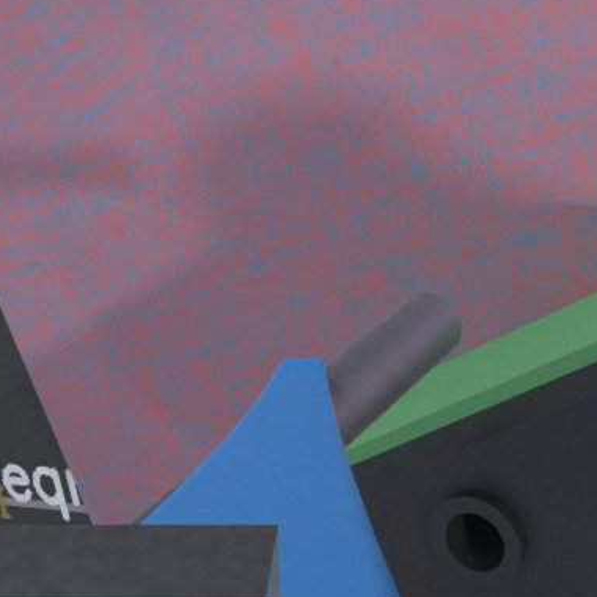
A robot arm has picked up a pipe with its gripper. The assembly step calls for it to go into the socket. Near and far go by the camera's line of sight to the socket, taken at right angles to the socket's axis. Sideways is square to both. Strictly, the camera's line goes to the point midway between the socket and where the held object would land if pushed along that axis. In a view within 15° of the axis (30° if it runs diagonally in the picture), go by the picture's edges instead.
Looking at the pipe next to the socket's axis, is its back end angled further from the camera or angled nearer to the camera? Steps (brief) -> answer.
If it were straight, the pipe would be seen about 34° from end-on
It's seen about 42° from end-on
Its back end leans 42 - 34 = 8° further from the camera, so its leading end points nearer to the camera
Answer: Further
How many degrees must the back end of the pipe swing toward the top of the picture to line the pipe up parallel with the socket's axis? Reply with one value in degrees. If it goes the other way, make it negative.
1
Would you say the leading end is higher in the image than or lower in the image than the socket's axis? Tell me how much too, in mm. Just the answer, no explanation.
Higher, 28.7 mm
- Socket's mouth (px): (474, 542)
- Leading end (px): (431, 323)
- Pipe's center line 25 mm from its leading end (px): (337, 404)
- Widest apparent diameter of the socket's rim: 67 px
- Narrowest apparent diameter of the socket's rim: 51 px
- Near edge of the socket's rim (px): (494, 525)
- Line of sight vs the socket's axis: 39 degrees
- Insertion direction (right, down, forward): [0.47, -0.30, 0.83]
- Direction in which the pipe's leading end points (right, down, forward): [0.53, -0.40, 0.75]
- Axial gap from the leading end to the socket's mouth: 3.3 mm
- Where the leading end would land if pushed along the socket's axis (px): (441, 316)
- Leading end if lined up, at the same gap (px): (465, 552)
